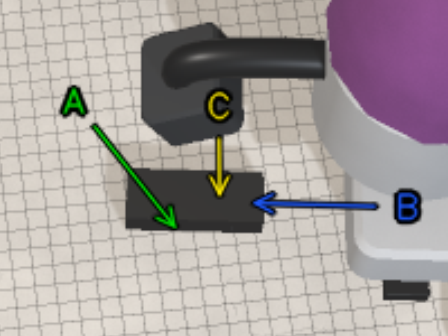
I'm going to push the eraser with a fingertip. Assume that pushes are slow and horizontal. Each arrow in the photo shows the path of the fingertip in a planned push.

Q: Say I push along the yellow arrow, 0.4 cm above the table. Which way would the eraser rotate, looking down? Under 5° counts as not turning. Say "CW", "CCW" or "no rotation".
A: CW
